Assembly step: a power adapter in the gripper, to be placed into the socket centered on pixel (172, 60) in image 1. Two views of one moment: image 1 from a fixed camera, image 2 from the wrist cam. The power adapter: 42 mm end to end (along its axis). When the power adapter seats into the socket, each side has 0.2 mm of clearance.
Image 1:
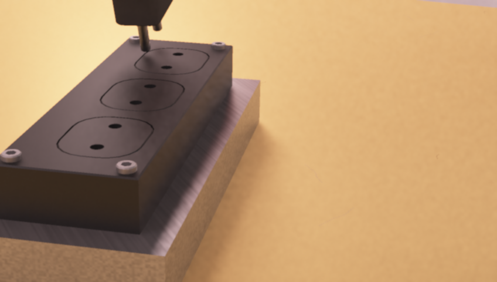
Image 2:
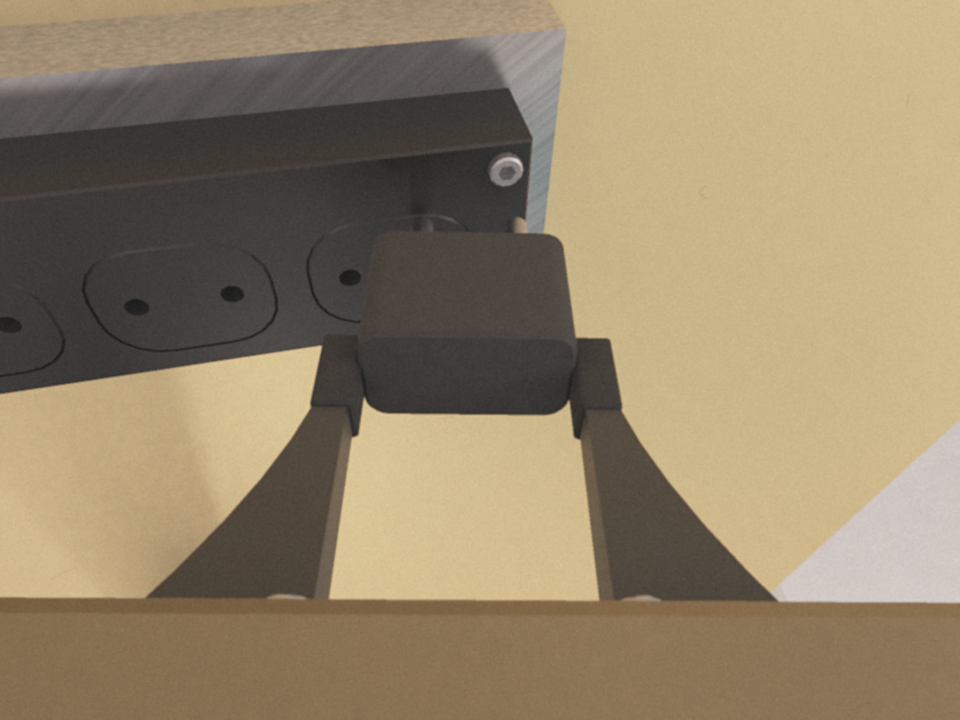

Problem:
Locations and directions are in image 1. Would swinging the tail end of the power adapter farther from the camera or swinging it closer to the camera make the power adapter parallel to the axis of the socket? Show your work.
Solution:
If it were straight, the power adapter would be seen about 74° from end-on
It's seen about 63° from end-on
Its tail end leans 74 - 63 = 11° closer to the camera, so its tip points farther from the camera
Final answer: Farther
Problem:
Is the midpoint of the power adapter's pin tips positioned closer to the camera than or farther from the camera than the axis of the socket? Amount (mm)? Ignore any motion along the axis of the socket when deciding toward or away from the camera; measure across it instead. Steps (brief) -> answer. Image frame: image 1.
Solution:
Image 1: tip at [152, 39], socket at [172, 60]
Image 2: tip at [468, 224], socket at [394, 271]
Let g be the gap along the axis, d the offset away from image 1's camera, and s the offset to the right in image 1
s ≈ -8.7 mm
In image 1 it looks 9.3 mm out along the axis: 0.95 g + 0.3 d = 9.3
In image 2 it looks 16.7 mm across the axis (right is positive): 0.98 d + 0.2 s = 16.7
Solving: g = 3.8 mm, d = 18.8 mm
Final answer: Farther, 18.8 mm
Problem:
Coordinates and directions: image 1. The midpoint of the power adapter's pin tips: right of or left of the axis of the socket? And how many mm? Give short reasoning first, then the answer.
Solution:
Tip at [152, 39], socket at [172, 60]
Gap along the axis ≈ 3.7 mm
Pushed straight in, it lands at [152, 47]
Its miss has a component of 20.1 px left
Scale that way ≈ 2.29 px/mm
Offset = 20.1 / 2.29 = 8.8 mm
Final answer: Left, 8.8 mm
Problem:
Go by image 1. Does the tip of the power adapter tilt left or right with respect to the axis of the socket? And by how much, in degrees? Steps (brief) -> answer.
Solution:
Tip at [152, 39]
10 mm back along its center line: [149, 19]
If it were straight, that would be at [151, 17]
The difference has a component of 2.5 px left
At about 2.28 px/mm, that's 2.5 / 2.28 = 1.1 mm
Its tail end leans asin(1.1 / 10) = 6° that way, so its tip points right
Final answer: Right, 6°
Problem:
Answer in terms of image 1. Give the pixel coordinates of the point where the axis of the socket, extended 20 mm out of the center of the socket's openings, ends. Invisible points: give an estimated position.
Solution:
[171, 15]
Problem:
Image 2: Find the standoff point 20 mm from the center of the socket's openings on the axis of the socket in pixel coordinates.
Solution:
[408, 339]
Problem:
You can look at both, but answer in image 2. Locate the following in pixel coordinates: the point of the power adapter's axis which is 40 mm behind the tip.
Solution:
[467, 371]
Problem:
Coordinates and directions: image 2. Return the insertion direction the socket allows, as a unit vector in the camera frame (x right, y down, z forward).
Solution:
[-0.22, -0.75, 0.62]
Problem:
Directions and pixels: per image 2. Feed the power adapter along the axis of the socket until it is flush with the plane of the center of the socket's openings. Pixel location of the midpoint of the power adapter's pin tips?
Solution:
[465, 212]
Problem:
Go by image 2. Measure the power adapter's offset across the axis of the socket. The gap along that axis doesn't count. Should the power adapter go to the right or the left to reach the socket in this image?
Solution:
The left
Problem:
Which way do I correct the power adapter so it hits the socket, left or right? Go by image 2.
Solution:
left
